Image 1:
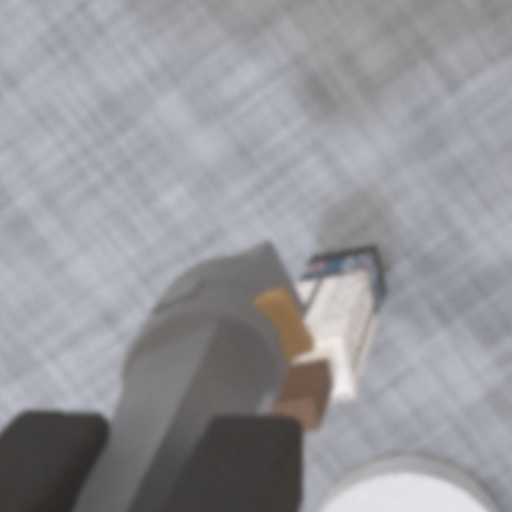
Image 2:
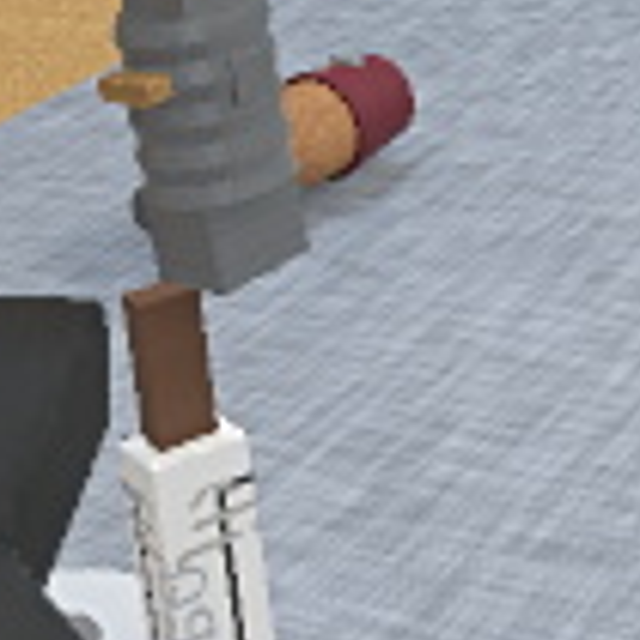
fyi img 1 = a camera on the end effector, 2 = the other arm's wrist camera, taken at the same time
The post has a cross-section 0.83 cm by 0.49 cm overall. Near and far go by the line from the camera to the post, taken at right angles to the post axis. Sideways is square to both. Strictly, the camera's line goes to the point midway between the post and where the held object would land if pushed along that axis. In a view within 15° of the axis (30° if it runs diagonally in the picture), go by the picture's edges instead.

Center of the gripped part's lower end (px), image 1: [240, 297]
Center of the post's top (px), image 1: [287, 418]
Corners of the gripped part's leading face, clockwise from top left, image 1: [172, 283], [270, 237], [309, 310], [211, 356]
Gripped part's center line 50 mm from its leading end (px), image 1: [168, 442]
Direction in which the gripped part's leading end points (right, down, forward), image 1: [-0.03, -0.23, 0.97]
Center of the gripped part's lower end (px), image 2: [235, 265]
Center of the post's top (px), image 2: [160, 290]
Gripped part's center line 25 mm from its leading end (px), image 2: [199, 60]
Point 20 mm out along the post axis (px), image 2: [138, 140]
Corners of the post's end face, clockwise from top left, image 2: [120, 294], [180, 274], [199, 286], [138, 307]
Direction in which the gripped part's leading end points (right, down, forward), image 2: [0.14, 0.95, 0.27]
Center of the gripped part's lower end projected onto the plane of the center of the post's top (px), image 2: [245, 341]
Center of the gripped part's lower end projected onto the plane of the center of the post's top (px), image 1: [252, 280]
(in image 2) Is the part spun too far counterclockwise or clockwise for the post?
Counterclockwise
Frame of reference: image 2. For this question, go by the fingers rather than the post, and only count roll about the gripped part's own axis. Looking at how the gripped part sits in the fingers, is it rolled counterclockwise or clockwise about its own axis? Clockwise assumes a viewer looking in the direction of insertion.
Counterclockwise
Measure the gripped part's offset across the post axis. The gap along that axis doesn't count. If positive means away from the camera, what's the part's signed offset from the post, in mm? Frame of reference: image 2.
-18.3 mm
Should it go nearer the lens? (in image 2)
No
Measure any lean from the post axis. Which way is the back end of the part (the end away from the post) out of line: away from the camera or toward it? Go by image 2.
Away from the camera
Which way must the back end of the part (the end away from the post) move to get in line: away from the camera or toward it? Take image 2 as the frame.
Toward it
